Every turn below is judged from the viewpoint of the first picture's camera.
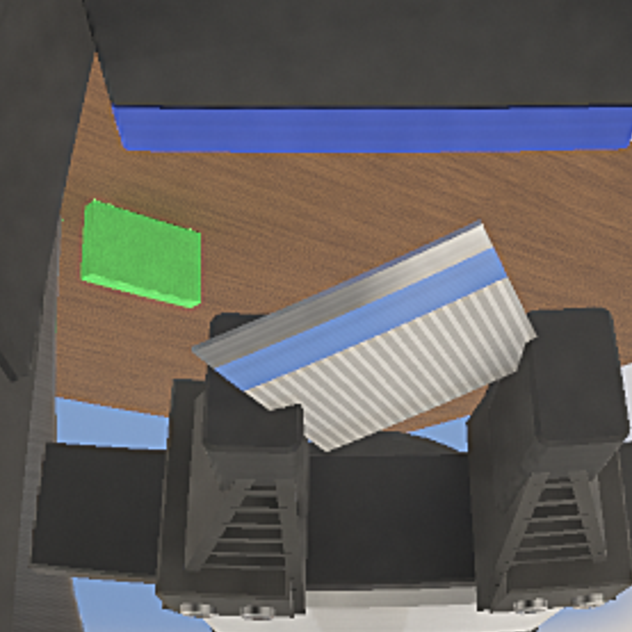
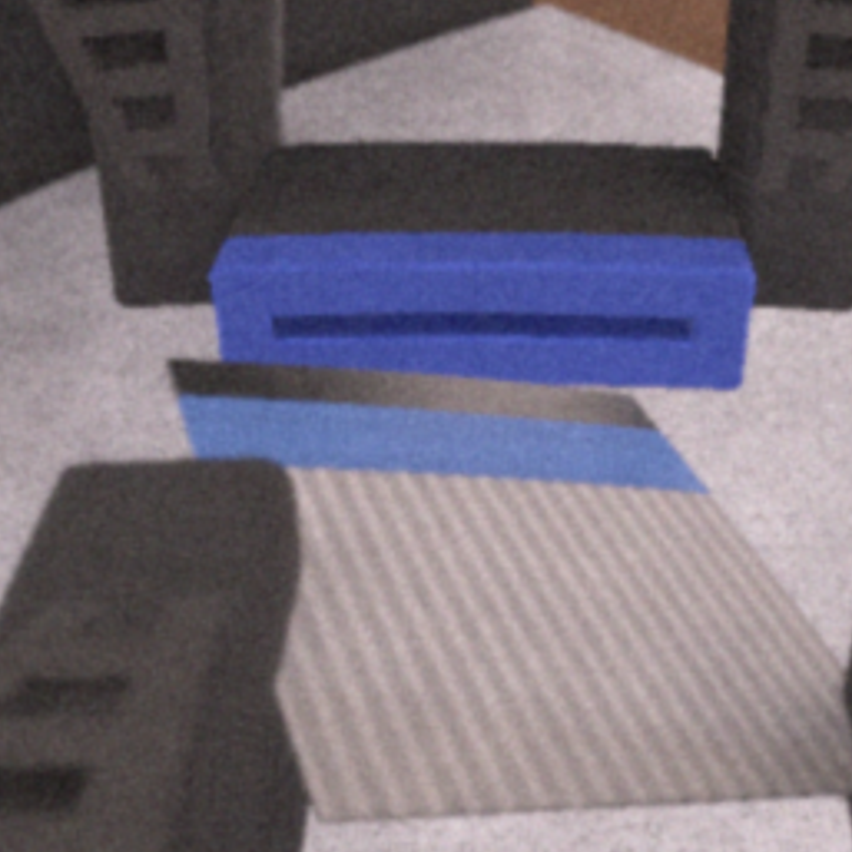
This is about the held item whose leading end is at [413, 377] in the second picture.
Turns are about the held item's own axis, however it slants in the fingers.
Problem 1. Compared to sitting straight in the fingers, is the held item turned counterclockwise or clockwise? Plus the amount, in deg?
Counterclockwise, 17°
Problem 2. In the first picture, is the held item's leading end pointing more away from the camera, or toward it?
Toward
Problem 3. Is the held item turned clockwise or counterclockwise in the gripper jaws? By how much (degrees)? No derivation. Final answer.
Counterclockwise, 17°
